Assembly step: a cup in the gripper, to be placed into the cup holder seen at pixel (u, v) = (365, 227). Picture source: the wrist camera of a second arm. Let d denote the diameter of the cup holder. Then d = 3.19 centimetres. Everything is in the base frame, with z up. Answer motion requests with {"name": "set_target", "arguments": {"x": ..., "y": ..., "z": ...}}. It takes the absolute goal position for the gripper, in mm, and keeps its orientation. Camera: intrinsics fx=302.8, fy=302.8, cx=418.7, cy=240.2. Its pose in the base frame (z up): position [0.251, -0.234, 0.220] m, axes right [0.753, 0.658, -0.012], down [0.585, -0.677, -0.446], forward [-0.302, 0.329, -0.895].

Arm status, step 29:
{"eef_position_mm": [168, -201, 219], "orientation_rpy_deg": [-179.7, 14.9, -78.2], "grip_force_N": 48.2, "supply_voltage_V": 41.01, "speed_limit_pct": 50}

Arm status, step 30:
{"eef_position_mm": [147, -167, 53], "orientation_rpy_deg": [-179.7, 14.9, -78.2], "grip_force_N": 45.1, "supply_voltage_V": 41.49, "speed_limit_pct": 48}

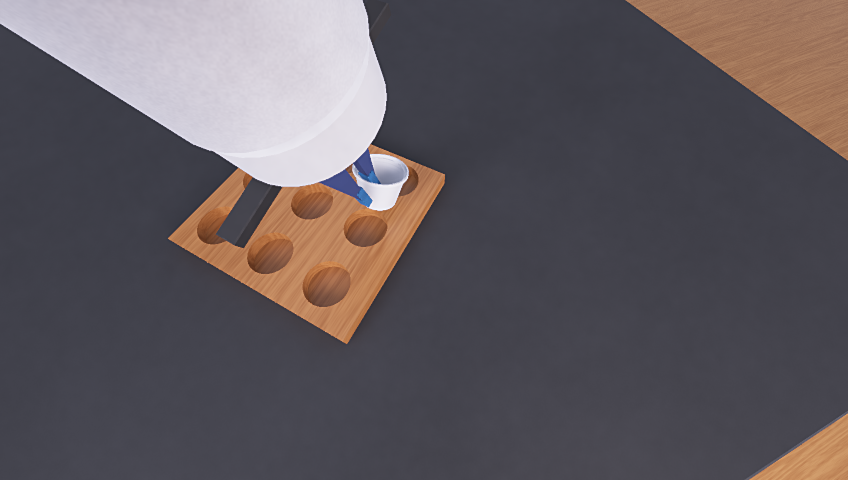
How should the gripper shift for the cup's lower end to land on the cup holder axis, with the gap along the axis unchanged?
{"name": "set_target", "arguments": {"x": 151, "y": -186, "z": 53}}
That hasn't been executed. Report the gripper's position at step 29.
[168, -201, 219]
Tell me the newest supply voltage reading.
41.49 V
